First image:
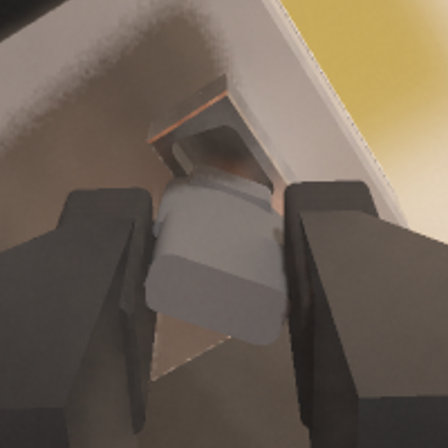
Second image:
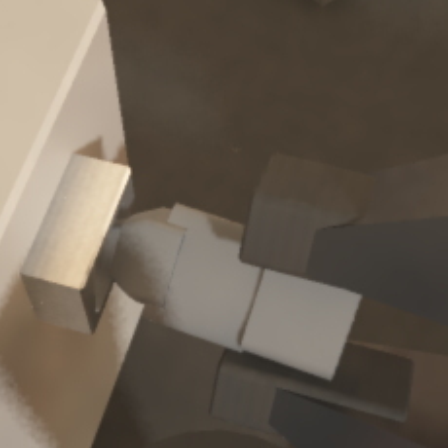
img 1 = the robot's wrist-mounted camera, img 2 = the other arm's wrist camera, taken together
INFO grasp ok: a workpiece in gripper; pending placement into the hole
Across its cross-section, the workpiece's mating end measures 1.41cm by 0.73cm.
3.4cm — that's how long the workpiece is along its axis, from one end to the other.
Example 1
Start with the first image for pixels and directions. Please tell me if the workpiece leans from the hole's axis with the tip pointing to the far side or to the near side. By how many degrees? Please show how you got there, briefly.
If it were straight, the workpiece would be seen about 23° from end-on
It's seen about 20° from end-on
Its rear end leans 23 - 20 = 3° to the near side, so its tip points to the far side
So: Far side, 3°
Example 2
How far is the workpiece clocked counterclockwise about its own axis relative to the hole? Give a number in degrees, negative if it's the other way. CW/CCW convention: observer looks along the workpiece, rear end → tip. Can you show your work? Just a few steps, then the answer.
Across its tip, its midline runs from (193, 179) to (259, 202)
Matched to the hole, that would run from (207, 162) to (245, 218)
So it's rolled about 37° counterclockwise
So: 37
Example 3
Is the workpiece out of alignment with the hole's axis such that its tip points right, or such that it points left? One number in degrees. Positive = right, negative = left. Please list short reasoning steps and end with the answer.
Tip at (226, 190)
30 mm back along its center line: (217, 284)
If it were straight, that would be at (231, 300)
The difference has a component of 12.6 px left
At about 9.2 px/mm, that's 12.6 / 9.2 = 1.4 mm
Its rear end leans asin(1.4 / 30) = 3° that way, so its tip points right
So: 3
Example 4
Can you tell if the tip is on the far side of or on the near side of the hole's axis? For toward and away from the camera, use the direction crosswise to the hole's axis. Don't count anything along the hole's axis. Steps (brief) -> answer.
The first image: tip at (226, 190), hole at (227, 174)
The second image: tip at (120, 248), hole at (112, 253)
Let g be the gap along the axis, d the offset away from the first image's camera, and s the offset to the right in the first image
s ≈ -0.2 mm
In the first image it looks 2.2 mm out along the axis: 0.38 g + 0.92 d = 2.2
In the second image it looks 1.0 mm out along the axis: 0.97 g + 0.23 d - 0.13 s = 1.0
Solving: g = 0.5 mm, d = 2.2 mm
So: Far side
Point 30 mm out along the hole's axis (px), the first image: (232, 280)
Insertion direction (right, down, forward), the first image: [-0.02, -0.48, 0.87]
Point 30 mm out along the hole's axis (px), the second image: (322, 307)
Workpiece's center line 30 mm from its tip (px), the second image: (322, 317)
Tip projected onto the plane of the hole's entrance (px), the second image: (117, 247)
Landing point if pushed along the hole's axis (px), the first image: (226, 189)
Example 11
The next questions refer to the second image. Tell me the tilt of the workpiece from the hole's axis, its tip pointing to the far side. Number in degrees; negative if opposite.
2
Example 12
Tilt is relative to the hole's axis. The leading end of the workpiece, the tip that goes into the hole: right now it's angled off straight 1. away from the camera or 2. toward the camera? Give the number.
1
